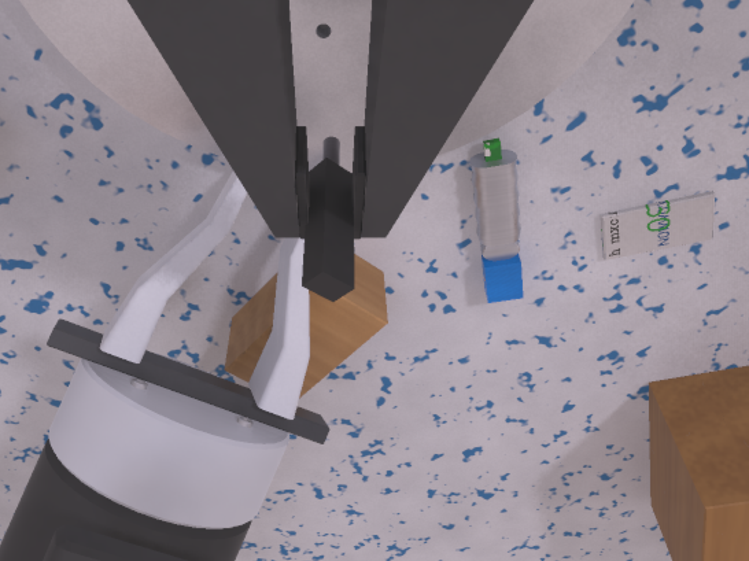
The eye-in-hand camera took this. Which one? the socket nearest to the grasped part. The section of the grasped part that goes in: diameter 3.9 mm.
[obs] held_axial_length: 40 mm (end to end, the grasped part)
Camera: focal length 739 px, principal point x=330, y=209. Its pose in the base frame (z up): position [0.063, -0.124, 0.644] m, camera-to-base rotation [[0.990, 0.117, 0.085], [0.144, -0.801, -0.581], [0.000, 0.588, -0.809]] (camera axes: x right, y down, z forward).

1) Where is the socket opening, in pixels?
x=323, y=31
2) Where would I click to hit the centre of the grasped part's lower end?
x=331, y=142
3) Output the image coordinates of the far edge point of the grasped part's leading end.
x=331, y=148
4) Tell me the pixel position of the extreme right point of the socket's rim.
x=331, y=31
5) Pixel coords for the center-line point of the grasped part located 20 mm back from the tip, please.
x=330, y=209
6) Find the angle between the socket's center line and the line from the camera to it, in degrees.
22
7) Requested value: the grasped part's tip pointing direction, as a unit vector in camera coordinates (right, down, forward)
[0.02, -0.75, 0.66]
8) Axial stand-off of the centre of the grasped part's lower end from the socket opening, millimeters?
58.7 mm
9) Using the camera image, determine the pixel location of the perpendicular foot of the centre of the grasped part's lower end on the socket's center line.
x=321, y=134
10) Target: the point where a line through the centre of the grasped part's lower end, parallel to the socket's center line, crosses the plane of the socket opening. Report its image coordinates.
x=331, y=38
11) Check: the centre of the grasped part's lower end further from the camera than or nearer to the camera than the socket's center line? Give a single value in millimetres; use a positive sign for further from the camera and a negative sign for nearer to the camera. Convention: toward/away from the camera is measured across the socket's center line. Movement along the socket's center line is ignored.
+2.2
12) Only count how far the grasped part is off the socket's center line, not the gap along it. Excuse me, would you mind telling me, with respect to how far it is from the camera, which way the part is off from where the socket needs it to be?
Too far from the camera
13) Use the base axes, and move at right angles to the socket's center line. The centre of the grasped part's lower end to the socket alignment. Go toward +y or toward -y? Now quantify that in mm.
1.9 mm +y
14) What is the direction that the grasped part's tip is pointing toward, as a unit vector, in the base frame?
[-0.02, 0.22, -0.98]
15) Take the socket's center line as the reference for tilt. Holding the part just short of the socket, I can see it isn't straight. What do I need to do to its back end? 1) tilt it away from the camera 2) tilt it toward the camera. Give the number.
2
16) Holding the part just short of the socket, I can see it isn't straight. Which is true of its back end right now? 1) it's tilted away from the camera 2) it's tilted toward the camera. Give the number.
1
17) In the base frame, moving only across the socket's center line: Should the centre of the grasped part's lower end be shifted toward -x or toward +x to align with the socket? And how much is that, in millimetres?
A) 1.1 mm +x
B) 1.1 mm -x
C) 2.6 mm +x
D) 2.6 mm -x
D
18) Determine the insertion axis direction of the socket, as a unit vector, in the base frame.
[0.00, 0.00, -1.00]
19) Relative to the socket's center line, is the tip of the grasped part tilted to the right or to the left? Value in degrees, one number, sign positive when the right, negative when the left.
+1
